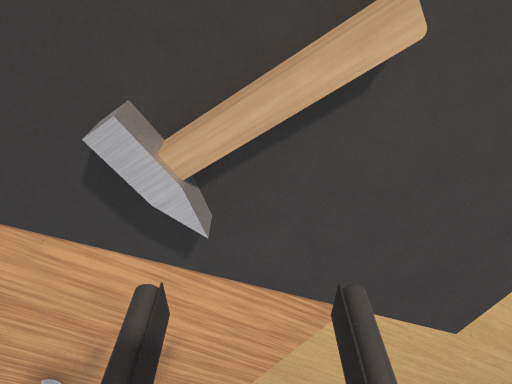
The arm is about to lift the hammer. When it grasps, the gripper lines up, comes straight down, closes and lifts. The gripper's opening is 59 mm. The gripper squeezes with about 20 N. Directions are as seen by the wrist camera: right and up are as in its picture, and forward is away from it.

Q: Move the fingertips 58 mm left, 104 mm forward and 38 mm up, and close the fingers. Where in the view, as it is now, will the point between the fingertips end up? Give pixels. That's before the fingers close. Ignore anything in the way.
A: (167, 192)

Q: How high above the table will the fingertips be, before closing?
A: 15 mm

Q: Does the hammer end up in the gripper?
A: Yes.
